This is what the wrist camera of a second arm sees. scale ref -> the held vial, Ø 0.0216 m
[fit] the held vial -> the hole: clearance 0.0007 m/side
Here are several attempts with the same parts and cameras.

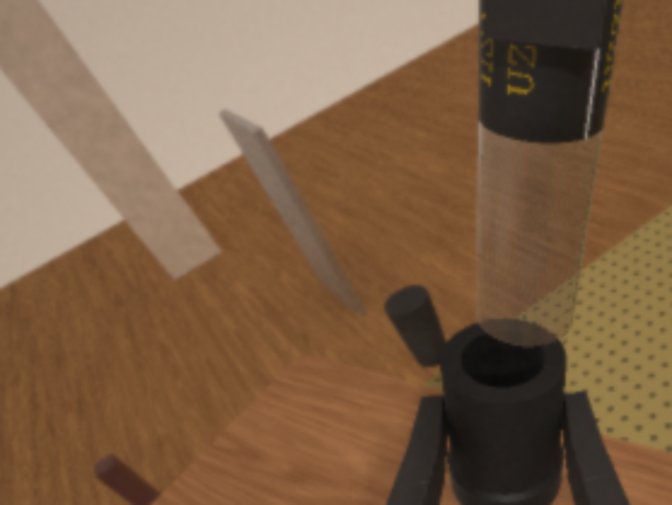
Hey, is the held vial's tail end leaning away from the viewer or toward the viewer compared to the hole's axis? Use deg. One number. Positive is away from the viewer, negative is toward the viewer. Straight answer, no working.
1
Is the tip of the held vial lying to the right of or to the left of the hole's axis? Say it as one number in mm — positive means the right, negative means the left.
5.4
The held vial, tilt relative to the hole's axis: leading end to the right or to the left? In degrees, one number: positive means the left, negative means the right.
3
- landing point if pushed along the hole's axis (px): (524, 391)

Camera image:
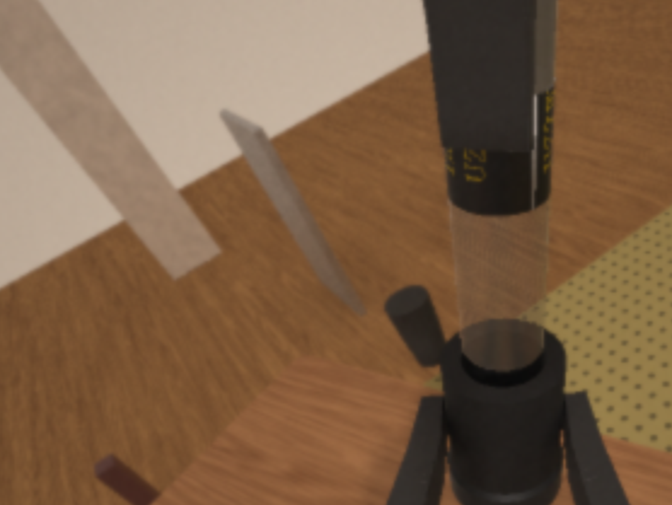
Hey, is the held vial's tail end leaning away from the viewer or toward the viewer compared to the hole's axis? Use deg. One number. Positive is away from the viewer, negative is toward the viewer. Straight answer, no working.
0
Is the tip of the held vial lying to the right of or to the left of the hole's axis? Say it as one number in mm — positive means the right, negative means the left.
0.0
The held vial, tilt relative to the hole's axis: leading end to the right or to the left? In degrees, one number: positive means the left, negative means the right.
0
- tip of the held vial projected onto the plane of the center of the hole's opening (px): (503, 357)

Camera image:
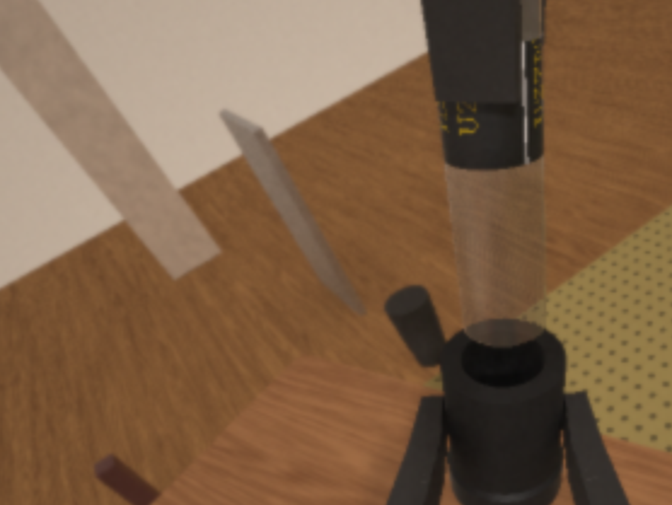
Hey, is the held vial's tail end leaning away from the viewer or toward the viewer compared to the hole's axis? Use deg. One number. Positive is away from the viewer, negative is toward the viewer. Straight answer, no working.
9
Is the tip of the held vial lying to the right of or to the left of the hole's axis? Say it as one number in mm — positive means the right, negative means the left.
0.7
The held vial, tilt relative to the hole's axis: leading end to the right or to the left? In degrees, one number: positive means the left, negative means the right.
-2
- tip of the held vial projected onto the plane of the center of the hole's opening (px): (505, 351)

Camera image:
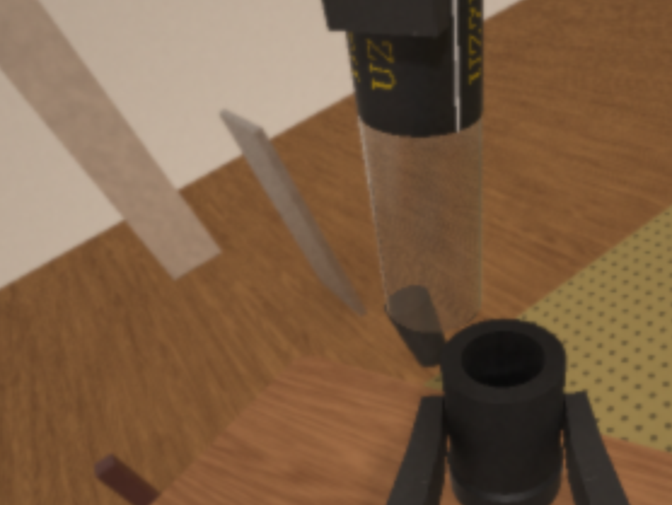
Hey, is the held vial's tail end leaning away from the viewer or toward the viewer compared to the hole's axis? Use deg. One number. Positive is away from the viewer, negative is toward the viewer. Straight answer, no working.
-2
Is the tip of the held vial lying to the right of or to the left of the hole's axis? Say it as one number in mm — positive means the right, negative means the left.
-15.9
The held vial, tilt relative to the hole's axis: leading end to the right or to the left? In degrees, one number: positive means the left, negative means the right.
3
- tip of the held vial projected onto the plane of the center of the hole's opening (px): (444, 381)

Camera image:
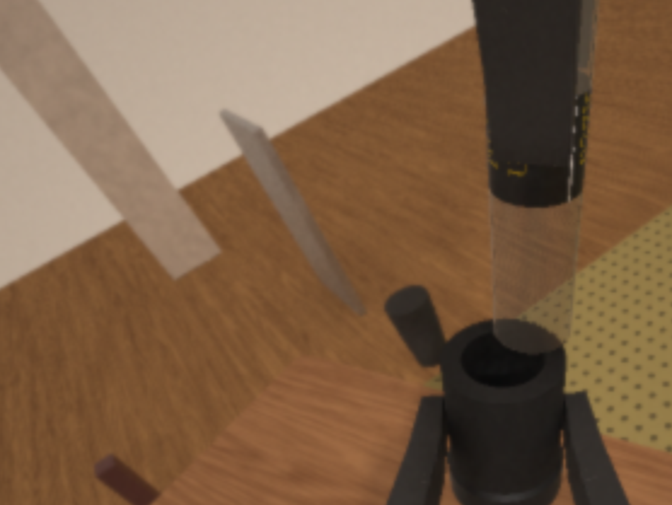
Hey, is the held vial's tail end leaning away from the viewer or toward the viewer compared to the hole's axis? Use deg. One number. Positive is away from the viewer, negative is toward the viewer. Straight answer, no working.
0
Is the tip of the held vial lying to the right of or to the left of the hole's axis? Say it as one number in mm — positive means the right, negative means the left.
8.0
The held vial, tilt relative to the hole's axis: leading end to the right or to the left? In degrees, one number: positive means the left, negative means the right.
0
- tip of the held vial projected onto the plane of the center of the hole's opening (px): (532, 331)

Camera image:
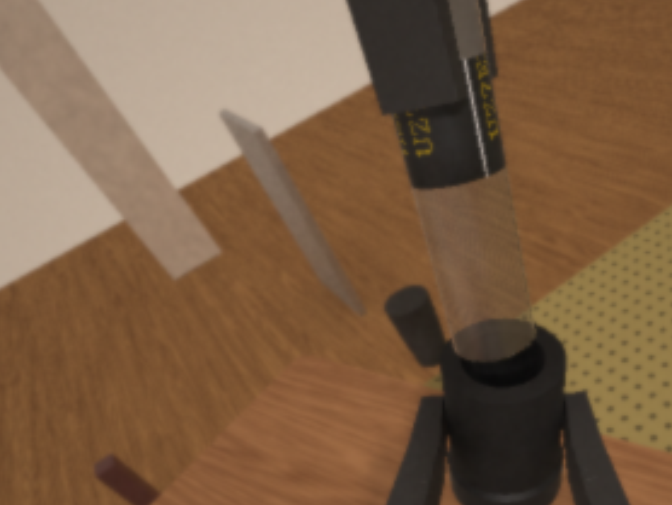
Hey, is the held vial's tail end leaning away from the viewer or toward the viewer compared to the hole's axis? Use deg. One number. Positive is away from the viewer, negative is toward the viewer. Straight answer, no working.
13
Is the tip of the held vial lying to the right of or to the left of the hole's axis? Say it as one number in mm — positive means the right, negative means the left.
-2.0
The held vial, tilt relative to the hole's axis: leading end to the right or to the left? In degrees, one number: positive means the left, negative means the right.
-9
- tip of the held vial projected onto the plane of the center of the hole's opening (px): (495, 358)

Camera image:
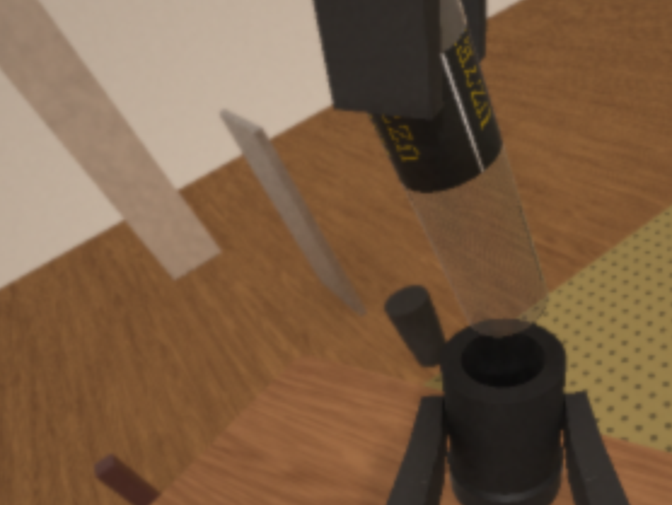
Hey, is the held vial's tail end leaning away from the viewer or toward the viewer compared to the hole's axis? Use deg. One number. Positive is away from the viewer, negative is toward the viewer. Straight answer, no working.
-8
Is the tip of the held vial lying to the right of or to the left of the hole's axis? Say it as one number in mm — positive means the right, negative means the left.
1.5
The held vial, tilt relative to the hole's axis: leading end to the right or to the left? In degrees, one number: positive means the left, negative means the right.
-15
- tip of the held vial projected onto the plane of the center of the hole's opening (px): (508, 351)

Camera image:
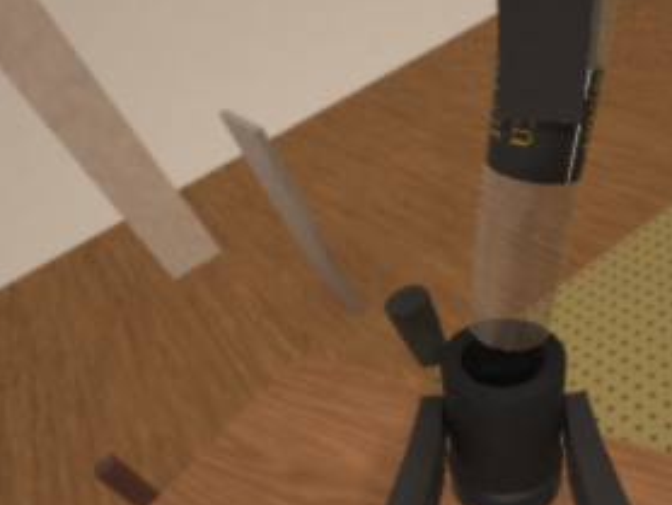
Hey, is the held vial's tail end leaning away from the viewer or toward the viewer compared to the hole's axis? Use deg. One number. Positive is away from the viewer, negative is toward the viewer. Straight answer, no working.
8
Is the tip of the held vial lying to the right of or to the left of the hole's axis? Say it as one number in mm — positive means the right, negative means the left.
1.2
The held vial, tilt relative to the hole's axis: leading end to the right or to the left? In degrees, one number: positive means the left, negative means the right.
9
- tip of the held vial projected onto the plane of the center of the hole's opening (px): (507, 344)
